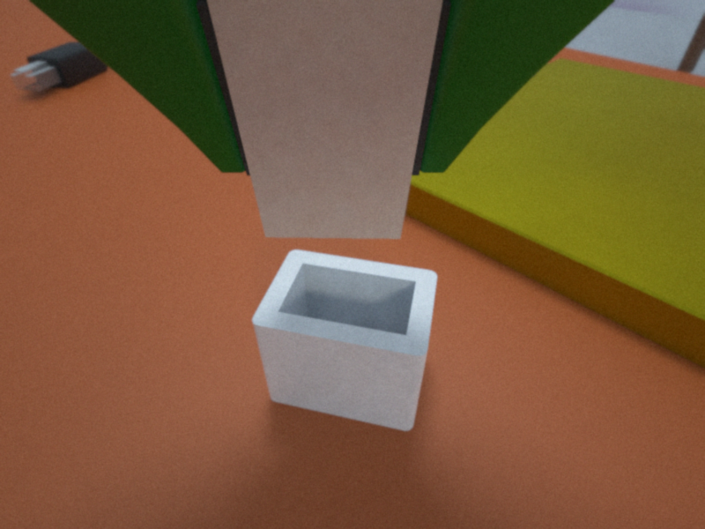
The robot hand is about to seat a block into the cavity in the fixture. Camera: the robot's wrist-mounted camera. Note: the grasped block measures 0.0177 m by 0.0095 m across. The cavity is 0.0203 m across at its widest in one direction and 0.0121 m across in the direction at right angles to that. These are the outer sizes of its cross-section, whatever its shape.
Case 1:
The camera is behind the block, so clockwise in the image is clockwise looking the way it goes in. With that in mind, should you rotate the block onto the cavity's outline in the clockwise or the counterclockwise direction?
Rotate it in the clockwise direction.
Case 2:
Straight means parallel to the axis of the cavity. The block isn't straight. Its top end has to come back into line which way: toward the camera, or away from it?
away
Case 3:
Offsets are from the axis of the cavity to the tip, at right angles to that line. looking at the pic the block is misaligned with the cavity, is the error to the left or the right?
to the left
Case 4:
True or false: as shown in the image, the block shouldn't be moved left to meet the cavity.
True
